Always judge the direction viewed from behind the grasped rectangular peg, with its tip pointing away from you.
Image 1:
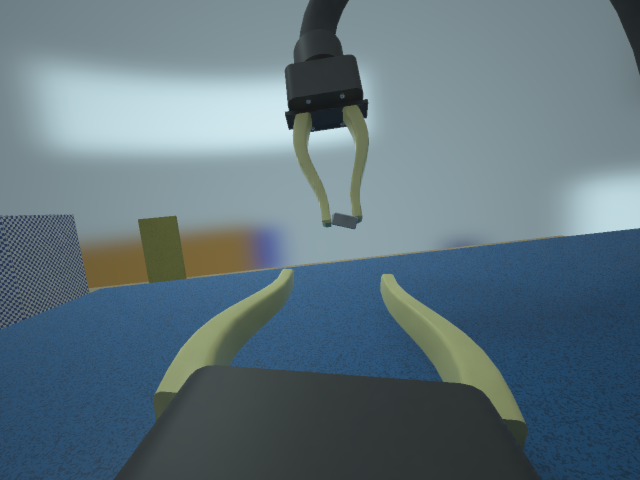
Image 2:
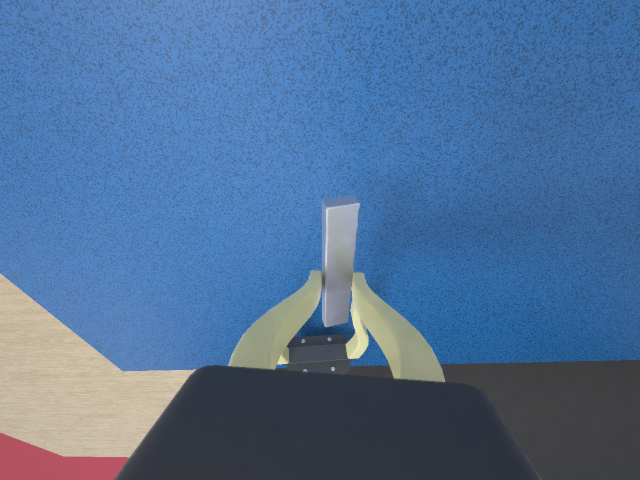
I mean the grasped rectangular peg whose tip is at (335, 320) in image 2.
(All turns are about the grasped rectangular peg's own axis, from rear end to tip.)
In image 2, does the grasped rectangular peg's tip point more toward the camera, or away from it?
Away

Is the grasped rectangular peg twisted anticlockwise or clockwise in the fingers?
Anticlockwise

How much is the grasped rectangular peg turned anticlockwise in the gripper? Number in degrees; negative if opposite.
20
